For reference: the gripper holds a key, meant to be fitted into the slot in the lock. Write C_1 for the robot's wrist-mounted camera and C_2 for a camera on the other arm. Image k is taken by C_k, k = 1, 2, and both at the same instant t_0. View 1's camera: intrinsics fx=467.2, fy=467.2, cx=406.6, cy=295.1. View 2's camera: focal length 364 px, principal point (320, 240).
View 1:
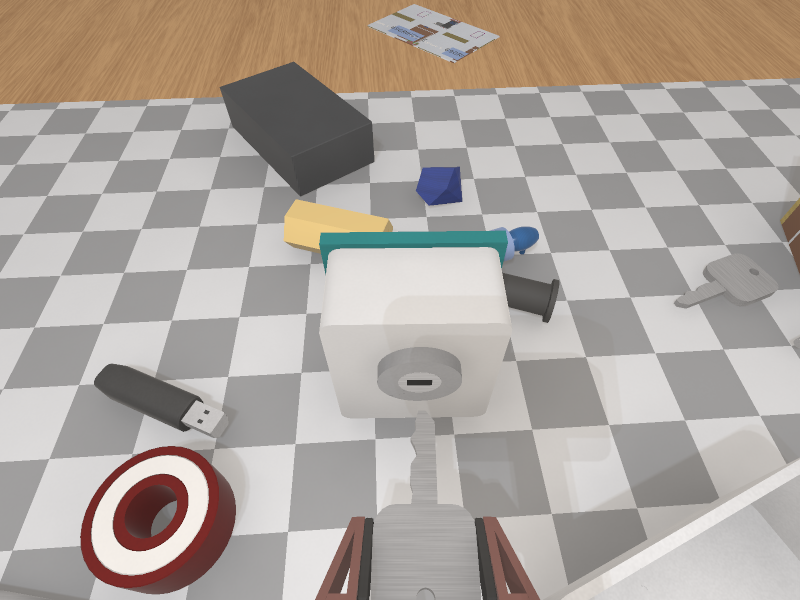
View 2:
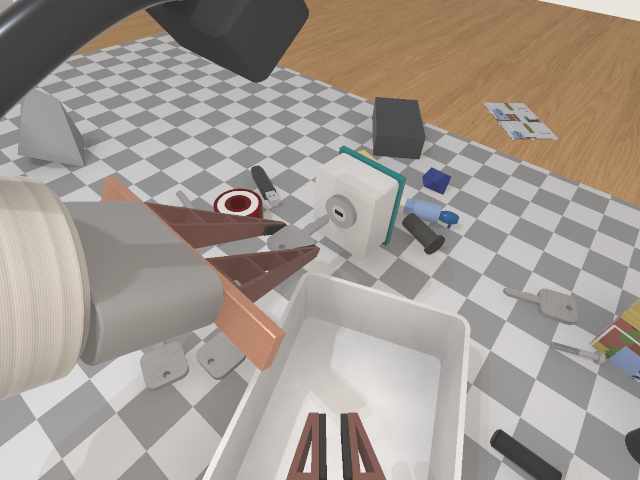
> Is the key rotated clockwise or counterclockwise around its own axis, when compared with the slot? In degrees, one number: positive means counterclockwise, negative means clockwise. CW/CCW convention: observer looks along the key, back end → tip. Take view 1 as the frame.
0
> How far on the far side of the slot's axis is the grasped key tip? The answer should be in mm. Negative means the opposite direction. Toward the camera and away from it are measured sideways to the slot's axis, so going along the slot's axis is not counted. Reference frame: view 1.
-4.8
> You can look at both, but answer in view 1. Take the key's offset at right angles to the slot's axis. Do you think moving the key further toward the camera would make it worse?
Yes
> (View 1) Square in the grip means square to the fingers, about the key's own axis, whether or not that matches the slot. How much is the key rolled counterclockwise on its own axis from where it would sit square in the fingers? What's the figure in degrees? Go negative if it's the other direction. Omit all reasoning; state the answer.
0
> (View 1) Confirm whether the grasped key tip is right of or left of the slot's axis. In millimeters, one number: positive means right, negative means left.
0.3
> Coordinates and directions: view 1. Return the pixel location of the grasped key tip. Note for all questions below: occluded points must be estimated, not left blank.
(421, 412)
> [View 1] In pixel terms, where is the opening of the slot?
(419, 382)
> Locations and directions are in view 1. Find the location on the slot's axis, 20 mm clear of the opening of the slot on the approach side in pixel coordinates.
(422, 451)
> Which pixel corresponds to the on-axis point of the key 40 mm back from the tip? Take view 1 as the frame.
(425, 590)
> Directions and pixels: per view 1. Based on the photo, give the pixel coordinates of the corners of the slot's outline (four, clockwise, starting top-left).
(407, 379), (432, 379), (432, 385), (407, 385)
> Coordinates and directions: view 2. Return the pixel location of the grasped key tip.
(328, 216)
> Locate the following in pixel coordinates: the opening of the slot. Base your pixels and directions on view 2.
(338, 213)
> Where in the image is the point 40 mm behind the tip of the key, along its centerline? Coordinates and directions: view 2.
(284, 247)
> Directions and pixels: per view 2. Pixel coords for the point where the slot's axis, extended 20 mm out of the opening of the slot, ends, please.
(319, 227)
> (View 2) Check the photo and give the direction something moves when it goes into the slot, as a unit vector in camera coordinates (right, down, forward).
[0.67, -0.51, 0.53]
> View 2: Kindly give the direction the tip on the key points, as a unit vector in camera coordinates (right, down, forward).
[0.68, -0.51, 0.52]
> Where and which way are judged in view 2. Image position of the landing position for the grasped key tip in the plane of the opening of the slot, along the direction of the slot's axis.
(339, 208)
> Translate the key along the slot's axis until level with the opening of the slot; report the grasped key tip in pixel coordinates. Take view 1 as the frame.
(420, 374)
